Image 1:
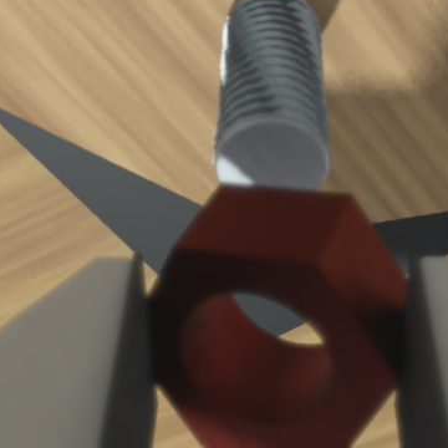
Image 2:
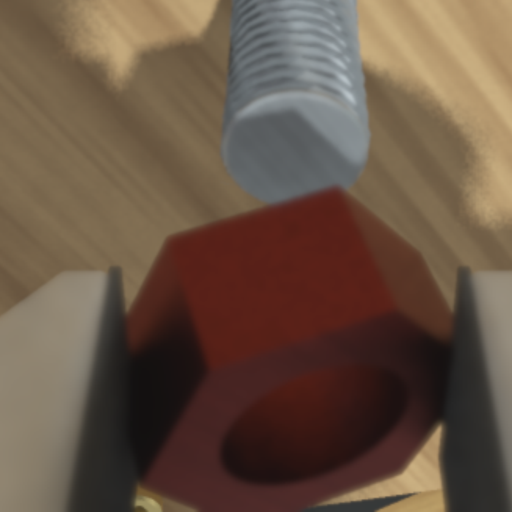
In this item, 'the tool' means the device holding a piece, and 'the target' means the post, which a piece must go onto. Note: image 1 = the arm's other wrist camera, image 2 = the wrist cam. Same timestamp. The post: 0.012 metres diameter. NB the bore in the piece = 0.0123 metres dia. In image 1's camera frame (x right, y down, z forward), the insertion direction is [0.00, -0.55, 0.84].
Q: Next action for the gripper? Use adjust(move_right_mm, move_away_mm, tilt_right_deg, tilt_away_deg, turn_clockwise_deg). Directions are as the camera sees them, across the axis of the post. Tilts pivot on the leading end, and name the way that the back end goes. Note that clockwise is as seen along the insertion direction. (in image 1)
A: adjust(-2.0, -0.2, 18, 9, 0)

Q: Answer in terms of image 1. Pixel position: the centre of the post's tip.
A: (271, 166)

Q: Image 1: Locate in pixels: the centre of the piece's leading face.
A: (294, 284)

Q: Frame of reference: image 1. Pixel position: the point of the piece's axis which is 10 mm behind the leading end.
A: (255, 360)

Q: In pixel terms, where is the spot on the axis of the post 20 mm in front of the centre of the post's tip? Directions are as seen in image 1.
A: (270, 317)

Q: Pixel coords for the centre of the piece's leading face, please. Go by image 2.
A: (266, 298)

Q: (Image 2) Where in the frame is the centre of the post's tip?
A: (295, 154)

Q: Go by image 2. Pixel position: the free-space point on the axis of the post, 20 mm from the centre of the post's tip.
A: (296, 343)

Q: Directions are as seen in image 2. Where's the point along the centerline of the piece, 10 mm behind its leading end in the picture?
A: (314, 424)

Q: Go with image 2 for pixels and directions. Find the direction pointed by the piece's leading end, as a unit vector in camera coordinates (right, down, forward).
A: [-0.31, -0.63, 0.71]

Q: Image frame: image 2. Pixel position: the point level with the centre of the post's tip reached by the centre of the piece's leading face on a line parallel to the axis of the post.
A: (269, 152)

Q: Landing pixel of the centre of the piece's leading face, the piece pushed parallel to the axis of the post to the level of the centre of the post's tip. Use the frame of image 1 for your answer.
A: (291, 168)
